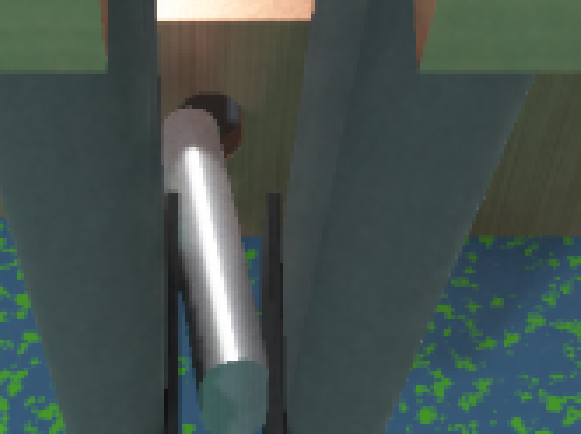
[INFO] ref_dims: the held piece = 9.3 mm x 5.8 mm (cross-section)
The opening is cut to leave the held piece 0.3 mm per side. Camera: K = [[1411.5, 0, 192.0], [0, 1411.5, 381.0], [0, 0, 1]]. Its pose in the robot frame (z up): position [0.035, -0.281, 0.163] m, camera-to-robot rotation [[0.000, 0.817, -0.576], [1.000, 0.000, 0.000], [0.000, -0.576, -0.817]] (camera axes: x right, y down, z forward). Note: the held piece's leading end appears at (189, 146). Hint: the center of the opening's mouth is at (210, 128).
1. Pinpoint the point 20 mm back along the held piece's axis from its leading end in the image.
(213, 277)

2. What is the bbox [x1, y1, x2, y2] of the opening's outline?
[179, 93, 241, 161]

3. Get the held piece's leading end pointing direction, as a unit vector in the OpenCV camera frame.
[-0.11, -0.71, 0.70]

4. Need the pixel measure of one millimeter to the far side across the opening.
7.0

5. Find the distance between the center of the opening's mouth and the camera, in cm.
14.8 cm

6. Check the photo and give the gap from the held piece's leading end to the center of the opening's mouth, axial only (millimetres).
4.7 mm

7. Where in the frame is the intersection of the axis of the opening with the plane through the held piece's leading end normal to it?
(210, 162)

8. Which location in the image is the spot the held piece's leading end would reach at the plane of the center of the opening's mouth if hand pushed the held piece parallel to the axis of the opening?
(189, 112)

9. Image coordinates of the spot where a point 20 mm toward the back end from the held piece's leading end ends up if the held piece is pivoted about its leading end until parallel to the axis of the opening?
(188, 303)

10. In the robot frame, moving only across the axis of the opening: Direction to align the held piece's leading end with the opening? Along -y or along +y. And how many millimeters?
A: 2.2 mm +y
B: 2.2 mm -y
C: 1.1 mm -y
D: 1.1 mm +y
A

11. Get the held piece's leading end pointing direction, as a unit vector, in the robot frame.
[-0.98, -0.11, -0.16]

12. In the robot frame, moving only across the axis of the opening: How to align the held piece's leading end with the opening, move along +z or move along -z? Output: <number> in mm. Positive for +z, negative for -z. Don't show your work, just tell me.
-2.2

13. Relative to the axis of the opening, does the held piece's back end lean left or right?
Right

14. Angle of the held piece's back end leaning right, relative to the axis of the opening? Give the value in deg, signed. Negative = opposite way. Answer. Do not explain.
6

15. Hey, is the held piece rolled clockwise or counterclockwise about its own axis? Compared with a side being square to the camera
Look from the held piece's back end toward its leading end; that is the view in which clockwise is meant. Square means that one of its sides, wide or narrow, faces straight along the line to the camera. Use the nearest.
Clockwise

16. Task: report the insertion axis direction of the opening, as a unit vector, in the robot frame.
[-1.00, 0.00, 0.00]

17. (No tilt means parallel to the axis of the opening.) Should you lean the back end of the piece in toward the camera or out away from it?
away

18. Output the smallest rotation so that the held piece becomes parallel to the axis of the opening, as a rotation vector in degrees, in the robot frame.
[0, 9, -6]

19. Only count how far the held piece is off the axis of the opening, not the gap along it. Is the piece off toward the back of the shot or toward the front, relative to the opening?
Toward the front
